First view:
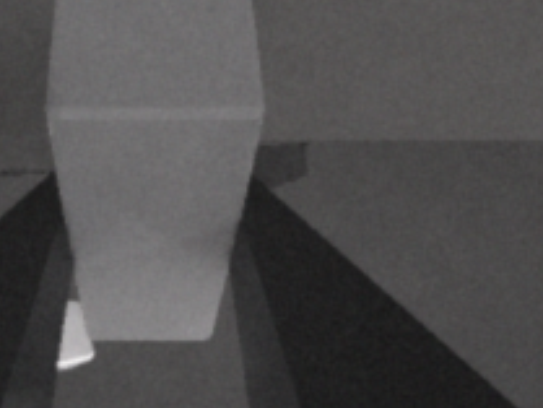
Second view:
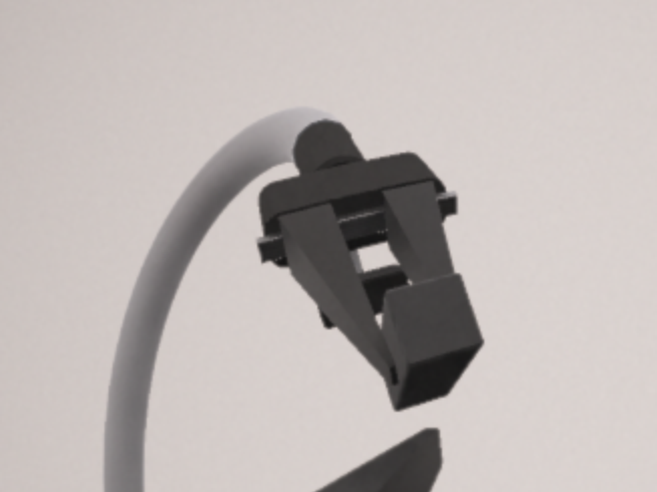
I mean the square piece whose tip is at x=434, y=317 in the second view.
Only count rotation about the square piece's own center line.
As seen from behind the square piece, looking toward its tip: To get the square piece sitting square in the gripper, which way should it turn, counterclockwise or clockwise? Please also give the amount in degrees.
Clockwise, 1 degree
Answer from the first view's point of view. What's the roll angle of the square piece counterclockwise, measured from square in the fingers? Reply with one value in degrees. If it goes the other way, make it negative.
1
